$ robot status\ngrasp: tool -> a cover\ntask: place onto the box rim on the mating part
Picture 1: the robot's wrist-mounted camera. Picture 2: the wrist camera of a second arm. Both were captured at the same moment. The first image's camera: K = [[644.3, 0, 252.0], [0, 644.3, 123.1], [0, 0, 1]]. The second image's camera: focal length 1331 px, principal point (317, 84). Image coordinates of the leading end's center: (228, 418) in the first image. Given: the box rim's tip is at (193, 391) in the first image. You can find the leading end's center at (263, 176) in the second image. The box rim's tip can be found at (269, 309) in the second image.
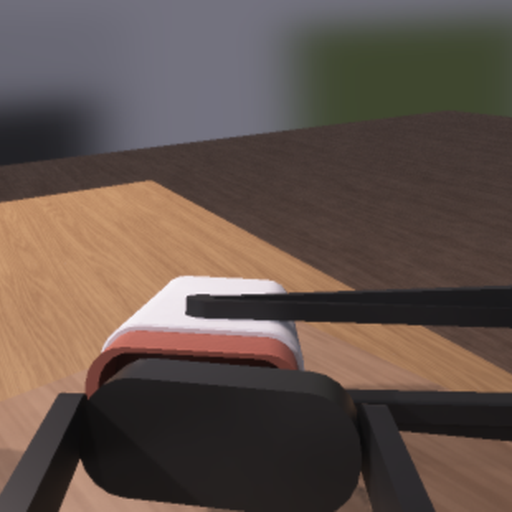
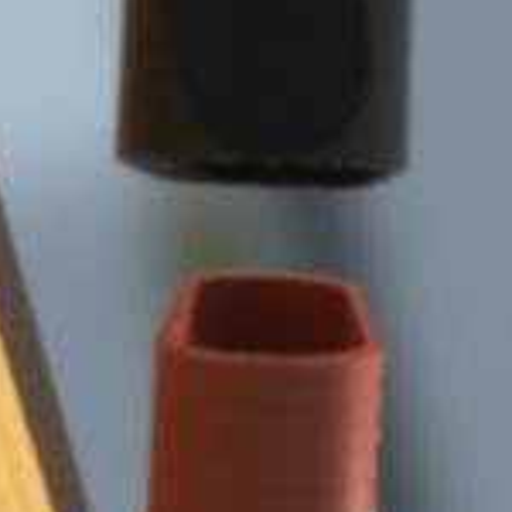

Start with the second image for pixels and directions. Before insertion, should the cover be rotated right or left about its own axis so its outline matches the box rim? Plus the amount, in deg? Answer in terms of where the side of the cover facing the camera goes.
0°
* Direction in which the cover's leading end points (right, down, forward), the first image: [0.13, 0.11, 0.99]
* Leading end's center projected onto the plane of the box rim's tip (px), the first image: (231, 399)
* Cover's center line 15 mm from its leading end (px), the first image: (215, 445)
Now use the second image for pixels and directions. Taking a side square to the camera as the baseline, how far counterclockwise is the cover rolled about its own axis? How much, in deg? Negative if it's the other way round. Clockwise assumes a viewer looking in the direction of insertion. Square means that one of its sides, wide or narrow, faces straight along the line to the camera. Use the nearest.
-1
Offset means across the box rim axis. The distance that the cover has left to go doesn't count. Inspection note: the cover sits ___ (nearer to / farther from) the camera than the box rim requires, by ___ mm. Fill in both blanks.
Nearer to, 9.1 mm
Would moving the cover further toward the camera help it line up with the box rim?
No
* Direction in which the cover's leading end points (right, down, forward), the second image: [-0.04, 0.99, -0.11]
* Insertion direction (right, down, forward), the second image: [-0.05, 1.00, -0.01]
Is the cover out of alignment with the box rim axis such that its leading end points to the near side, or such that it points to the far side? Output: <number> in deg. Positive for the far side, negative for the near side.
-6
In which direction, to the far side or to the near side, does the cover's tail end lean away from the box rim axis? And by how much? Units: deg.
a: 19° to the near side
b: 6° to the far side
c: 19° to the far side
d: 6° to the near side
b
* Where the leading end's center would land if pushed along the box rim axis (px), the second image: (255, 325)
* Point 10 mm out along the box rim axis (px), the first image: (188, 405)
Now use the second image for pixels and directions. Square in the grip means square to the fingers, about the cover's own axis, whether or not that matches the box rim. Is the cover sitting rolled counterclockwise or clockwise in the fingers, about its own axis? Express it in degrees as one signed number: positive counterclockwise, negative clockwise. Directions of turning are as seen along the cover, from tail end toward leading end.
0
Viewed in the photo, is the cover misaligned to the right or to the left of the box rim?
Left
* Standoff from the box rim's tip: 13.1 mm
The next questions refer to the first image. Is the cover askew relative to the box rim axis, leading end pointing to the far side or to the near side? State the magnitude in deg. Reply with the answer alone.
Near side, 2°
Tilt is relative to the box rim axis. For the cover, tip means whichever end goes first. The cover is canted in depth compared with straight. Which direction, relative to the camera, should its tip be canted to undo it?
Away from the camera
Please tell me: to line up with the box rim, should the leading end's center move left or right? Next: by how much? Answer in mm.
Left, 9.2 mm
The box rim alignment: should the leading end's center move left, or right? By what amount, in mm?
Left, 9.2 mm
